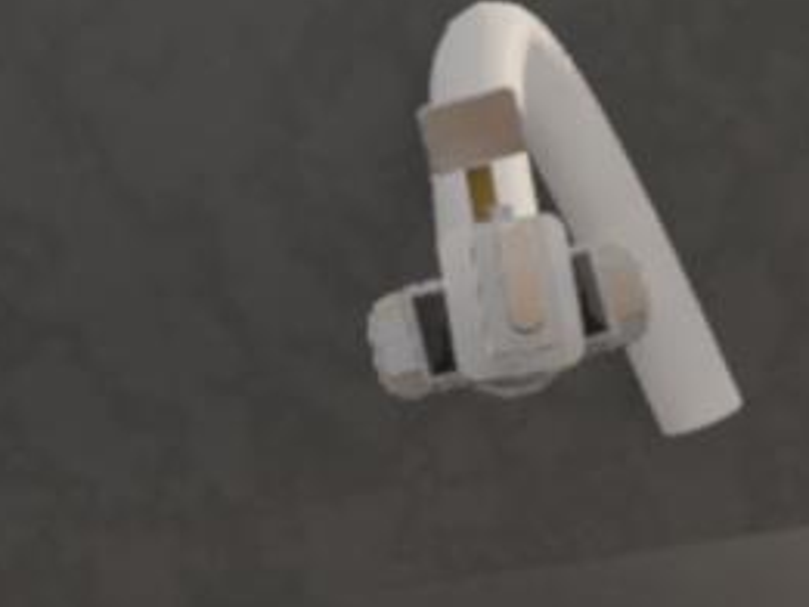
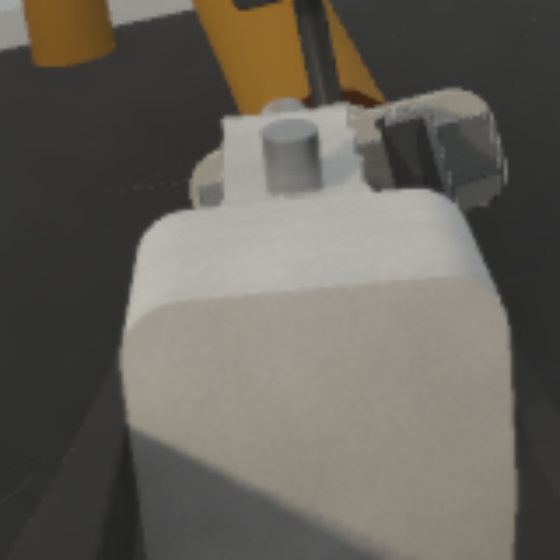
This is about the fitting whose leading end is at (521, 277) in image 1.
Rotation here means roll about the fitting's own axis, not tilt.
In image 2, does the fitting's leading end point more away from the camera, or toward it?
Away
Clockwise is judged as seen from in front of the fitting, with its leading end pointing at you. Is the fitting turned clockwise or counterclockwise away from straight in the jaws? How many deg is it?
5 deg clockwise
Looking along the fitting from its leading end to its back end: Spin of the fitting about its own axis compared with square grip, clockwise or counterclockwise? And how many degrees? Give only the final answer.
5 deg clockwise
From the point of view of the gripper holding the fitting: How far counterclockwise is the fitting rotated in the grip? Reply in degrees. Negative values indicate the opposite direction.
5
